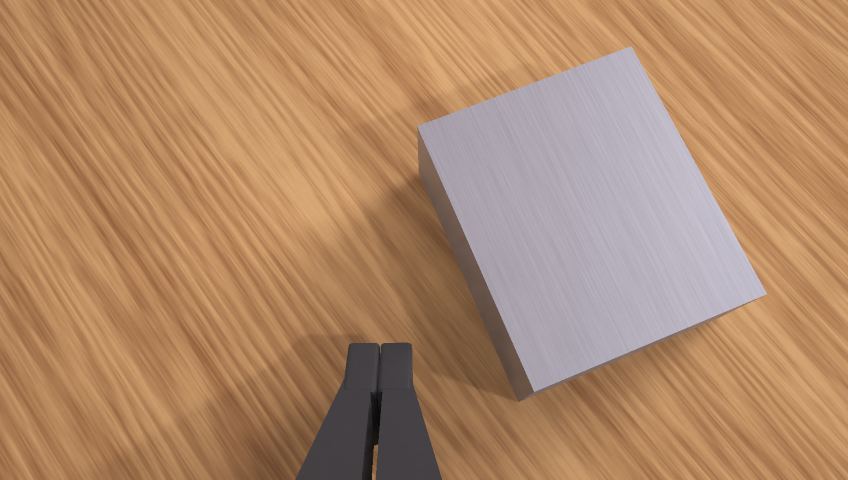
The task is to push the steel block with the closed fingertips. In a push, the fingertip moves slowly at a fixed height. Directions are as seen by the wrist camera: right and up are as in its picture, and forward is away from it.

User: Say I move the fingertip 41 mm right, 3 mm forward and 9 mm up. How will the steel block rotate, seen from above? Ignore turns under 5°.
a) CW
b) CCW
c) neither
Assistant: b

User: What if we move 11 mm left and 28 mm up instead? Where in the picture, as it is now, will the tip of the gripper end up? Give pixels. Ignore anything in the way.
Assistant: [330, 241]

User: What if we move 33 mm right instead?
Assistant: [529, 369]

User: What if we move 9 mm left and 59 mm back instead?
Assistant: [297, 441]

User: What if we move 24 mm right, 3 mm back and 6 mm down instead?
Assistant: [491, 399]
